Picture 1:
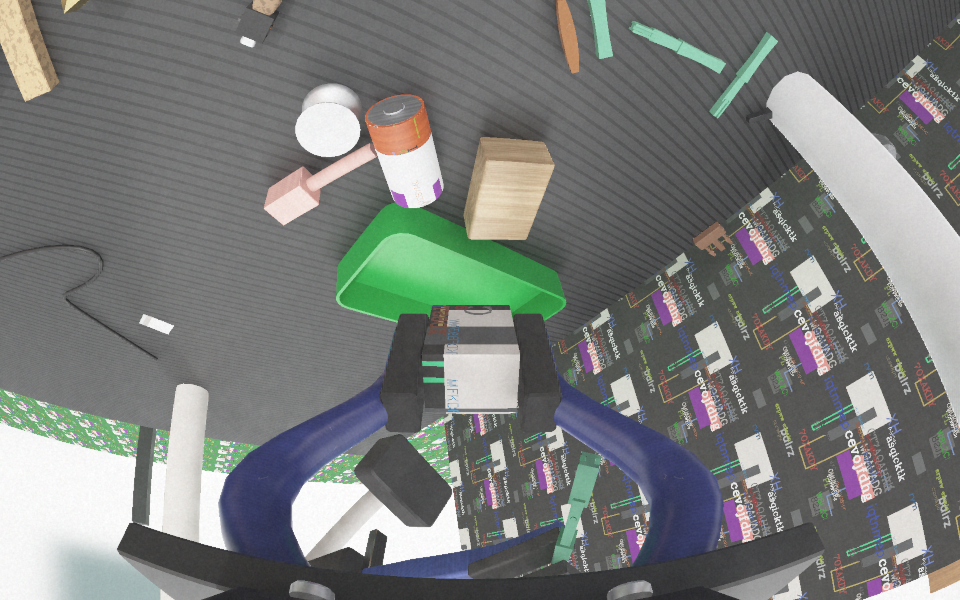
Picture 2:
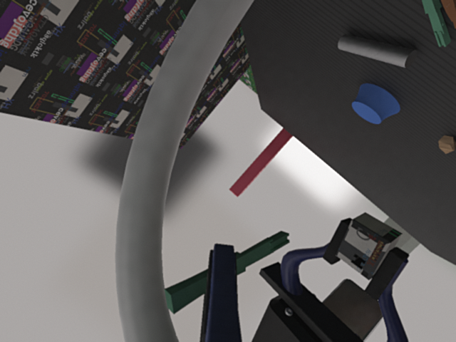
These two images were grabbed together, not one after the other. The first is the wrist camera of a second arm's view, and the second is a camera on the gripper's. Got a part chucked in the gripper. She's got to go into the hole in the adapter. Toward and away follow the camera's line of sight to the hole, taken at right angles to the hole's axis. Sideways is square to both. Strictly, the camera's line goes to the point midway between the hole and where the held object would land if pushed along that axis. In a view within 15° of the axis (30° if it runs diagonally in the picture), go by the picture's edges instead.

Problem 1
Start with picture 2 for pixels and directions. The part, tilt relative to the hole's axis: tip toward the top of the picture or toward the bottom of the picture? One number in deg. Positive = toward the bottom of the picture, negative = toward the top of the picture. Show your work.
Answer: Tip at (285, 236)
50 mm back along its center line: (216, 274)
If it were straight, that would be at (214, 270)
The difference has a component of 4.9 px toward the bottom of the picture
At about 2.28 px/mm, that's 4.9 / 2.28 = 2.1 mm
Its back end leans asin(2.1 / 50) = 2° that way, so its tip points toward the top of the picture
Final answer: -2

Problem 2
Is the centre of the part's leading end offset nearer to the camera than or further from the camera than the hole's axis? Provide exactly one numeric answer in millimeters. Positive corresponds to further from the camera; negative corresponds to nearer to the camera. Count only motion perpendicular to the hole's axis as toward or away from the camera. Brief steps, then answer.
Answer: Picture 2: tip at (285, 236), hole at (358, 261)
Picture 1: tip at (590, 459), hole at (463, 399)
Let g be the gap along the axis, d the offset away from picture 2's camera, and s the offset downward in picture 2
s ≈ -29.8 mm
In picture 2 it looks 21.1 mm out along the axis: 0.61 g + 0.78 d + 0.12 s = 21.1
In picture 1 it looks 17.5 mm out along the axis: 0.82 g + 0.53 d + 0.24 s = 17.5
Solving: g = 19.4 mm, d = 16.4 mm
Final answer: 16.4

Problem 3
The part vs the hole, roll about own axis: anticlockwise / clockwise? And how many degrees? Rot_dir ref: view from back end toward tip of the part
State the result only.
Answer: Anticlockwise, 22°

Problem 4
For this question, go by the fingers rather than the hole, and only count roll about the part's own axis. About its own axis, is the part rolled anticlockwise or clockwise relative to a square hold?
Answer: Anticlockwise

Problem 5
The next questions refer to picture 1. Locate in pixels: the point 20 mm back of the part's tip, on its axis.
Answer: (576, 508)

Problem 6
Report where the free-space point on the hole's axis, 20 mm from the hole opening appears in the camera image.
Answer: (463, 460)

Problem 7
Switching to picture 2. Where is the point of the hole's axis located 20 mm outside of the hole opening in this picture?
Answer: (337, 276)

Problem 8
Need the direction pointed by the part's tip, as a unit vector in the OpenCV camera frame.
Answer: [0.77, -0.19, 0.61]

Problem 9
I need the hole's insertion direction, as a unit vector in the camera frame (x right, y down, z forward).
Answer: [0.79, -0.17, 0.59]

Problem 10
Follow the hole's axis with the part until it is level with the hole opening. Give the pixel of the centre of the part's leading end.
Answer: (307, 226)

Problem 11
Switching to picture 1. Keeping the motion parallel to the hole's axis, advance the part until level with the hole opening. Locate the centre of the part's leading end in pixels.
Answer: (603, 398)
